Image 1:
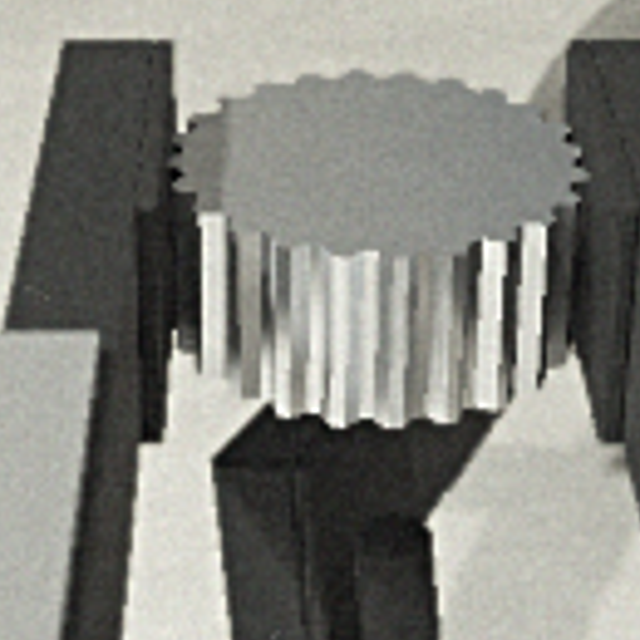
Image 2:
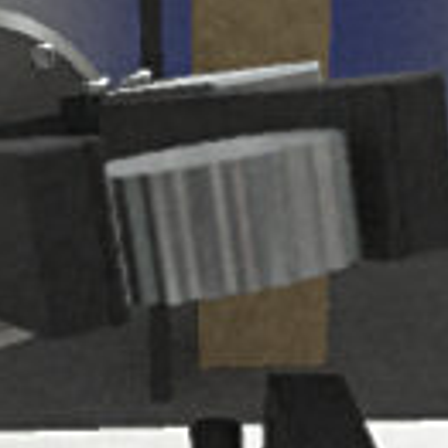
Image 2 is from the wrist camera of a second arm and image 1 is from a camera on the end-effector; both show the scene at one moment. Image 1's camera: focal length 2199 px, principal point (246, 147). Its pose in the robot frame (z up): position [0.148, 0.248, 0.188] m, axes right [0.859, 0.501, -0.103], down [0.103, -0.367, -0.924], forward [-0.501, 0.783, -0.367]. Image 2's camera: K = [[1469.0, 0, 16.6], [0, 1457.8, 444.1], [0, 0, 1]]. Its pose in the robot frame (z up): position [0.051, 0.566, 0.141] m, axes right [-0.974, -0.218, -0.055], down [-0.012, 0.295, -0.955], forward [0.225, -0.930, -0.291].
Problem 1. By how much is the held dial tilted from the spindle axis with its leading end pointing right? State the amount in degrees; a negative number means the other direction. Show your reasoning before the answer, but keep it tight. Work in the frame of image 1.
Leading end at (372, 315)
10 mm back along its center line: (375, 208)
If it were straight, that would be at (362, 204)
The difference has a component of 12.6 px right
At about 12.45 px/mm, that's 12.6 / 12.45 = 1.0 mm
Its back end leans asin(1.0 / 10) = 6° that way, so its leading end points left
Final answer: -6
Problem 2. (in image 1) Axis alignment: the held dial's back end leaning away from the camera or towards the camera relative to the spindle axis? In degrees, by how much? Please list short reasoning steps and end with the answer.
If it were straight, the held dial would be seen about 64° from end-on
It's seen about 59° from end-on
Its back end leans 64 - 59 = 5° towards the camera, so its leading end points away from the camera
Final answer: 5 deg towards
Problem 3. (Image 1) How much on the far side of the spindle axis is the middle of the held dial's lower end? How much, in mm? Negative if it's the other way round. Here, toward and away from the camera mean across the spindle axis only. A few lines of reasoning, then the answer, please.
Image 1: leading end at (372, 315), spindle at (391, 529)
Image 2: leading end at (219, 274), spindle at (216, 422)
Let g be the gap along the axis, d the offset away from image 1's camera, and s the offset to the right in image 1
s ≈ 0.0 mm
In image 1 it looks 17.4 mm out along the axis: 0.85 g + 0.53 d = 17.4
In image 2 it looks 18.0 mm out along the axis: 0.96 g - 0.26 d - 0.11 s = 18.0
Solving: g = 19.3 mm, d = 1.9 mm
Final answer: 1.9
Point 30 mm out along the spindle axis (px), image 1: (361, 205)
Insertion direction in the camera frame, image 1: [0.10, 0.92, 0.37]
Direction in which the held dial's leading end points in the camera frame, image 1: [0.00, 0.90, 0.44]
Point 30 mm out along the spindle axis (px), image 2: (212, 183)
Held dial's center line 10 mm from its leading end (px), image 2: (208, 192)
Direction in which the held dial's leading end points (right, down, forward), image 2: [0.17, 0.95, 0.24]
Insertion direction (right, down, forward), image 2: [0.06, 0.96, 0.29]
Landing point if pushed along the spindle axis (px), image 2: (222, 426)
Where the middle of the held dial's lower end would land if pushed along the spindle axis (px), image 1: (390, 517)
